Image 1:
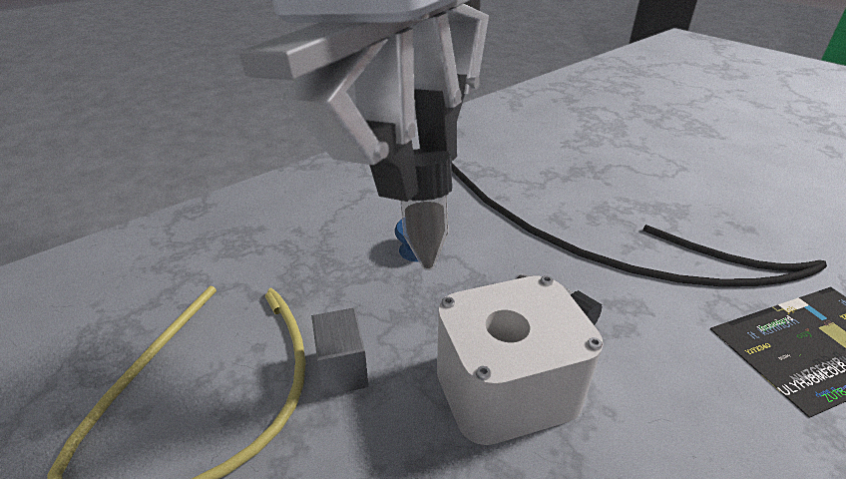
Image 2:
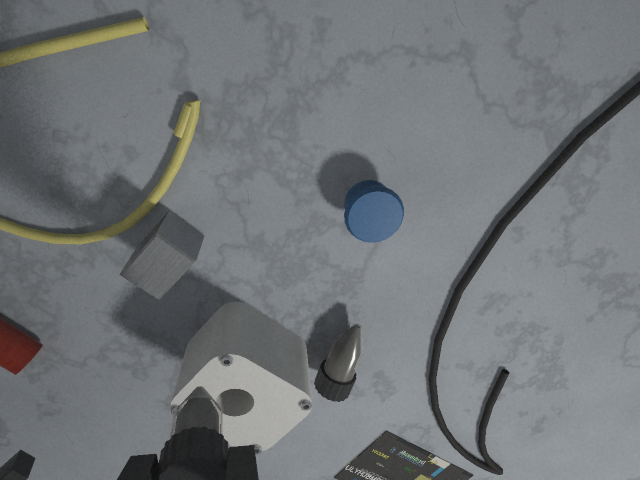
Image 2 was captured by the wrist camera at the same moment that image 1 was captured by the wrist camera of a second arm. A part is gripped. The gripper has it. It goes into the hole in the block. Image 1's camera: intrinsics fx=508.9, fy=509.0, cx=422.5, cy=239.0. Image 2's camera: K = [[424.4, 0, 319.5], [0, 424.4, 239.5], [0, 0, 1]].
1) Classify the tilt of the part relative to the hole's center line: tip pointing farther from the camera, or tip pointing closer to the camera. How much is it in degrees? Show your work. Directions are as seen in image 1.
If it were straight, the part would be seen about 50° from end-on
It's seen about 61° from end-on
Its back end leans 61 - 50 = 11° farther from the camera, so its tip points closer to the camera
Final answer: closer, 11°
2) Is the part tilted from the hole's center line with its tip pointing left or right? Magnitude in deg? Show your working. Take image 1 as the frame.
Tip at x=428, y=267
30 mm back along its center line: x=423, y=195
If it were straight, that would be at x=429, y=202
The difference has a component of 7.8 px left
At about 2.81 px/mm, that's 7.8 / 2.81 = 2.8 mm
Its back end leans asin(2.8 / 30) = 5° that way, so its tip points right
Final answer: right, 5°
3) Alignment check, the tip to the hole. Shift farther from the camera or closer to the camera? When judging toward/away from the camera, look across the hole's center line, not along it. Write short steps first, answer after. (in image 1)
Image 1: tip at x=428, y=267, hole at x=507, y=325
Image 2: tip at x=199, y=390, hole at x=235, y=402
Let g be the gap along the axis, d the offset away from image 1's camera, and s the offset to the right in image 1
s ≈ -32.6 mm
In image 1 it looks 16.4 mm out along the axis: 0.7 g + 0.71 d + 0.08 s = 16.4
In image 2 it looks -3.6 mm out along the axis: 0.74 g - 0.37 d + 0.57 s = -3.6
Solving: g = 22.5 mm, d = 4.6 mm
Final answer: closer
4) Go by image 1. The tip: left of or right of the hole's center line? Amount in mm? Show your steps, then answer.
Tip at x=428, y=267, hole at x=507, y=325
Gap along the axis ≈ 22.6 mm
Pushed straight in, it lands at x=427, y=309
Its miss has a component of 81.0 px left
Scale that way ≈ 2.48 px/mm
Offset = 81.0 / 2.48 = 32.7 mm
Final answer: left, 32.7 mm
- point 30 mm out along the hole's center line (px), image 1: x=516, y=268
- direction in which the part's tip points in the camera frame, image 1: [0.06, 0.90, 0.44]
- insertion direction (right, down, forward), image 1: [0.00, 0.80, 0.60]
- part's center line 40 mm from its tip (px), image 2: x=194, y=475
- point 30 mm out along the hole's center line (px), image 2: x=228, y=461
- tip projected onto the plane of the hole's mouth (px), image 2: x=208, y=350
